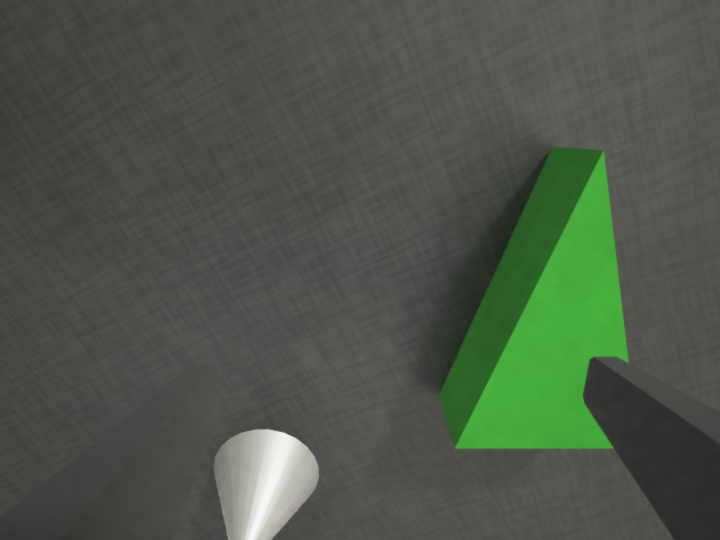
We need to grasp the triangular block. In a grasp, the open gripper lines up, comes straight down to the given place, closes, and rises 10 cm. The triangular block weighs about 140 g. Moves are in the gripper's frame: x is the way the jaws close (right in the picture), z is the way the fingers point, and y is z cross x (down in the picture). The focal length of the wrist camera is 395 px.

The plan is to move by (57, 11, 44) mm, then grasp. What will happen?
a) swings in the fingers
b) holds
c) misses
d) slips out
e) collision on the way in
b

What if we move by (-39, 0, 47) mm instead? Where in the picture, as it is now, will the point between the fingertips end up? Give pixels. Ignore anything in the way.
(287, 309)

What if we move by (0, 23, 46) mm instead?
(390, 362)

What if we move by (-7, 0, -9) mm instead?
(377, 402)

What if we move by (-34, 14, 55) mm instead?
(306, 332)
